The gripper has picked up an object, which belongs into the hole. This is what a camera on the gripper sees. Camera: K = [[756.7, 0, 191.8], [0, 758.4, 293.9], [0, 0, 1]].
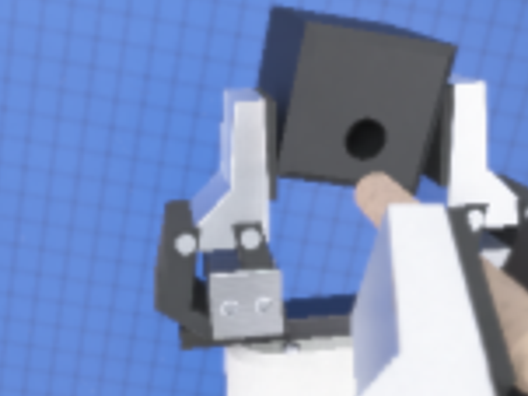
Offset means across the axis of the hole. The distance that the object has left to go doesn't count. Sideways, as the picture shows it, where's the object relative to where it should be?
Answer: Too far left

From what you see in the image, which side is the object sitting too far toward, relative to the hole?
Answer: The left

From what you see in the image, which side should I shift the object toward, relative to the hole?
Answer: The right

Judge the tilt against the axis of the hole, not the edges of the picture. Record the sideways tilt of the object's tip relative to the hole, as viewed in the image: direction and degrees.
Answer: Right, 2°

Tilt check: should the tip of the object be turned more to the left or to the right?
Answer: left

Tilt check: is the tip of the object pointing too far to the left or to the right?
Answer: right

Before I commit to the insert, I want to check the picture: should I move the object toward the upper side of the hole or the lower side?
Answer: Move it toward the upper side in the picture.

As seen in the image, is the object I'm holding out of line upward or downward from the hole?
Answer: downward

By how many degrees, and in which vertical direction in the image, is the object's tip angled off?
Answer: 4° down
